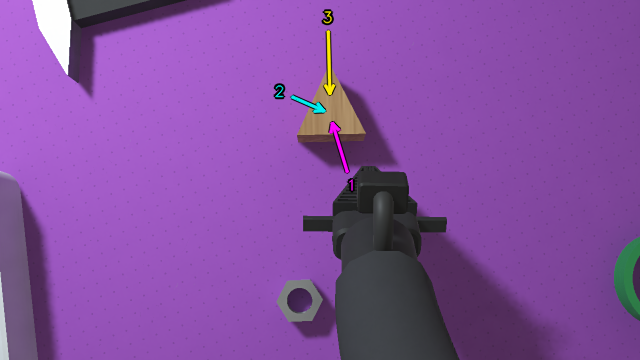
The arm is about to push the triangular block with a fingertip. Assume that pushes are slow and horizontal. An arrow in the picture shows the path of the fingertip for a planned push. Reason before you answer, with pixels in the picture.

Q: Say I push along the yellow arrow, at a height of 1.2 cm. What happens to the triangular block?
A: Center of mass: [330, 115]
Path: [328, 31] to [329, 93]
The line of the push goes through the center of mass.
That leaves almost no lever to turn it.
Answer: It slides along with almost no turn.
